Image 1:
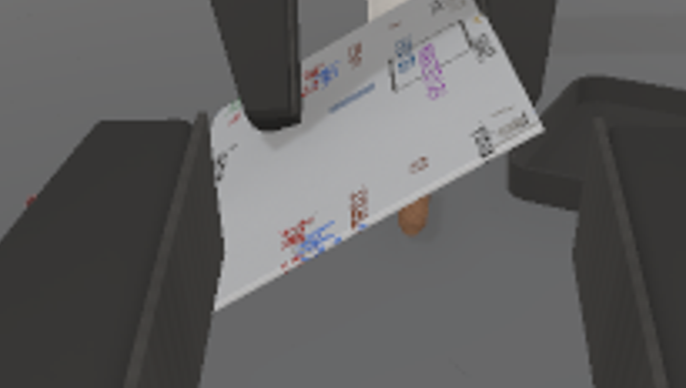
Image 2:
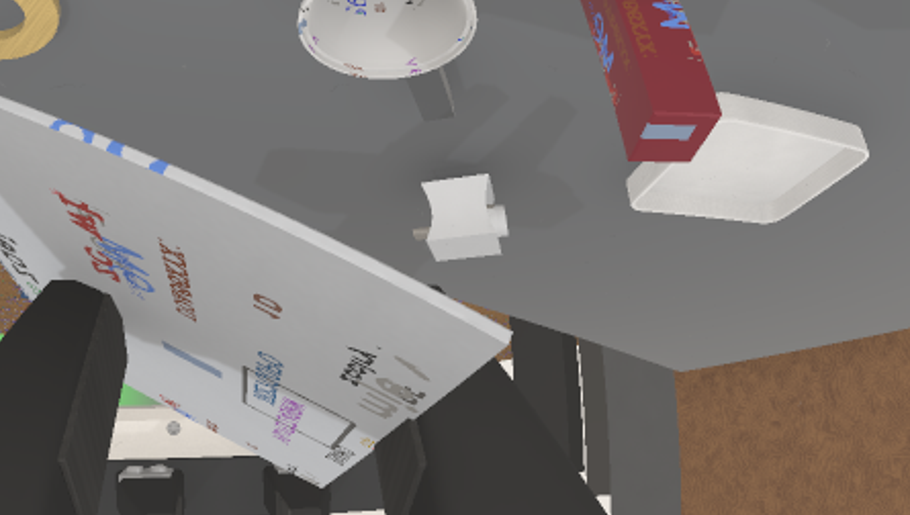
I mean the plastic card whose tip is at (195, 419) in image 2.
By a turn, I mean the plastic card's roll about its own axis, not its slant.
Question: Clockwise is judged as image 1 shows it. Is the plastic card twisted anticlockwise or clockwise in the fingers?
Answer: anticlockwise
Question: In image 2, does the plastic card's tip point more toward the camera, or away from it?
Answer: away
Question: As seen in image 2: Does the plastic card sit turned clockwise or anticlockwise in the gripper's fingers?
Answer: clockwise
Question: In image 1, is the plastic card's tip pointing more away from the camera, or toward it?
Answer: toward
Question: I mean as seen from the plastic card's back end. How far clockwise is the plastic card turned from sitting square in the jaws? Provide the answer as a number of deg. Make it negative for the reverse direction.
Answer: +28
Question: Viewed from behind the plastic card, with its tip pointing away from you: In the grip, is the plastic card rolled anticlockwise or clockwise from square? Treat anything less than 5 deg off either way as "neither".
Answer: clockwise
